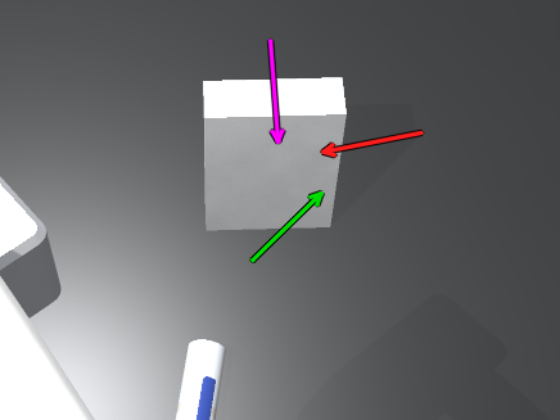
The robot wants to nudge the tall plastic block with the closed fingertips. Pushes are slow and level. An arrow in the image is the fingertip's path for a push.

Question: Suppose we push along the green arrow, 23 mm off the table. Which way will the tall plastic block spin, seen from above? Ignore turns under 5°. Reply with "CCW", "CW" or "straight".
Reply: CCW
